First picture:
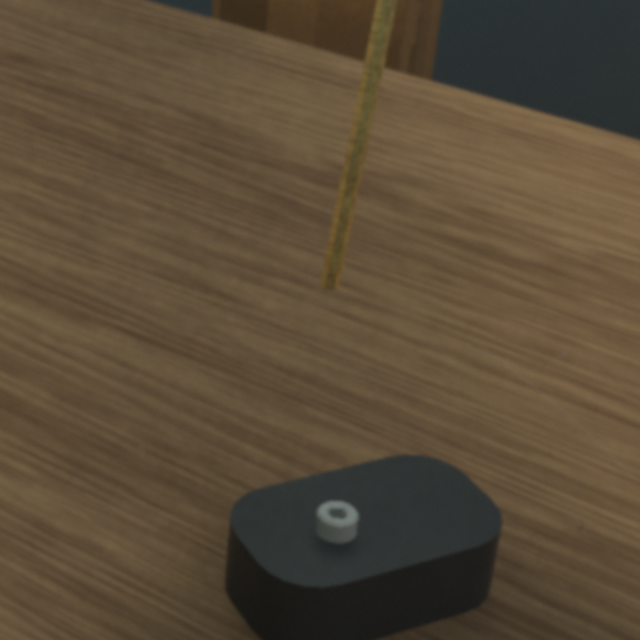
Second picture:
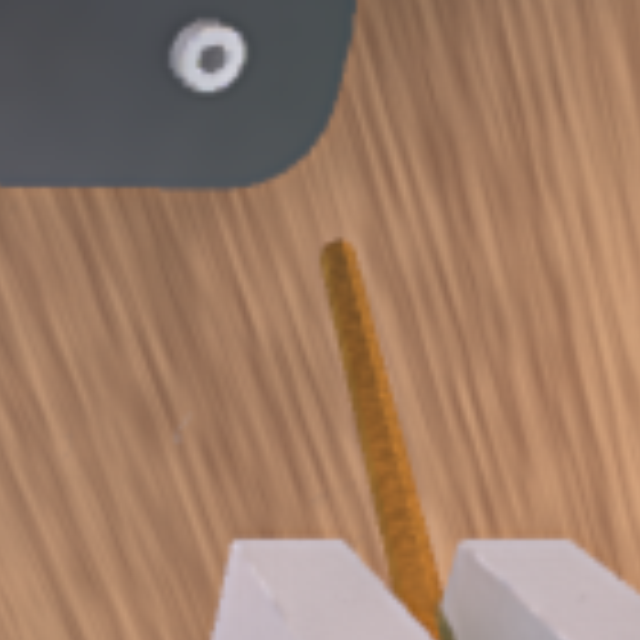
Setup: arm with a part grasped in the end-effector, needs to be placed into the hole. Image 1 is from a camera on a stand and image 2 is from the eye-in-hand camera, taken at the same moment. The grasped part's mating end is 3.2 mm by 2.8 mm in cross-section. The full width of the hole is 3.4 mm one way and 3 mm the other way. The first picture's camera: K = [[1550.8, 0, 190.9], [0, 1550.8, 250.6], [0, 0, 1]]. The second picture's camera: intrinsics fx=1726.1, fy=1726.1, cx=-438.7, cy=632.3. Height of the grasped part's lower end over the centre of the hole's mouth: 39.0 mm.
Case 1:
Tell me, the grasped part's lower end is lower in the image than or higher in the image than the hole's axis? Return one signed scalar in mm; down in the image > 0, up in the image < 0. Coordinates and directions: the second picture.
9.6
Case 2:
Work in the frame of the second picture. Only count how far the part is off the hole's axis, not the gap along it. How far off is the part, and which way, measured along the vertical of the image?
9.6 mm toward the bottom
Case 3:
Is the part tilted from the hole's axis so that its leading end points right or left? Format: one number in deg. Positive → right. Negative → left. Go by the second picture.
13
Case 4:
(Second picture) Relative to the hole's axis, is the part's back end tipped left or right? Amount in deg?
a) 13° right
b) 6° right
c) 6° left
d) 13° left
d
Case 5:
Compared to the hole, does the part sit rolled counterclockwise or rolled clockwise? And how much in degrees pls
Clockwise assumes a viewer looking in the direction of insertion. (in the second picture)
Hard to tell from this view: probably between 6° clockwise and 24° counterclockwise. I'd look again from closer, or from another side.
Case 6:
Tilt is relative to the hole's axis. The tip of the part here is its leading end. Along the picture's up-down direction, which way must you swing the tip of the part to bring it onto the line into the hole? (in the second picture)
Downward
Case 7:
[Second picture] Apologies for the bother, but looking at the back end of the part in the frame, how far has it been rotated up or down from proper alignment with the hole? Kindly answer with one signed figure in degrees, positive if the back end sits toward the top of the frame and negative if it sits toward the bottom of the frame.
-10°
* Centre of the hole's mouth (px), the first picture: (337, 512)
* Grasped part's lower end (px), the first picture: (328, 287)
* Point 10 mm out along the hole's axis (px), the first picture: (343, 464)
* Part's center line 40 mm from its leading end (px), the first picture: (377, 47)
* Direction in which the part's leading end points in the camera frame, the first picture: [-0.18, 0.96, 0.20]
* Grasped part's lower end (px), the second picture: (336, 252)
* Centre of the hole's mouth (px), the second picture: (213, 60)
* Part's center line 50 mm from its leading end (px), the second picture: (413, 574)
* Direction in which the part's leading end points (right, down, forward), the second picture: [0.22, -0.64, 0.74]
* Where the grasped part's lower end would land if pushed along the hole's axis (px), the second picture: (201, 146)
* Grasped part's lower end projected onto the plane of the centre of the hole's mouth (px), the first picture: (307, 481)
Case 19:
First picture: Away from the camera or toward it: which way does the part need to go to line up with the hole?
toward
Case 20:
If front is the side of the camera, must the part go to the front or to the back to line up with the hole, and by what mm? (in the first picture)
To the front, 7.7 mm.
